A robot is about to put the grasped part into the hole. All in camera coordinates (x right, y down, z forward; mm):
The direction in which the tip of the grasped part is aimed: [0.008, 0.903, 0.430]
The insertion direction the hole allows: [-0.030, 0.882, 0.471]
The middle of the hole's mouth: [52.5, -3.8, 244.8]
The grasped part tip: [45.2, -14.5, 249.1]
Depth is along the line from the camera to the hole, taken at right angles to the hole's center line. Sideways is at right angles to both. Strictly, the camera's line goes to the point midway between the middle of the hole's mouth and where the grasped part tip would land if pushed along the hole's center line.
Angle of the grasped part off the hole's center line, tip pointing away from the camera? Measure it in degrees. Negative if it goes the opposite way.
-2
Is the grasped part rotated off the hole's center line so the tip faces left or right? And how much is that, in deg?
Right, 3 deg
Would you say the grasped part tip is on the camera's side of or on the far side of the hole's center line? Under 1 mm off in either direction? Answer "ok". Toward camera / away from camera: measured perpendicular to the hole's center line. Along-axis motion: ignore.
Far side
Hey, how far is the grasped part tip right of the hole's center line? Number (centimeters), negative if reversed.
-0.93
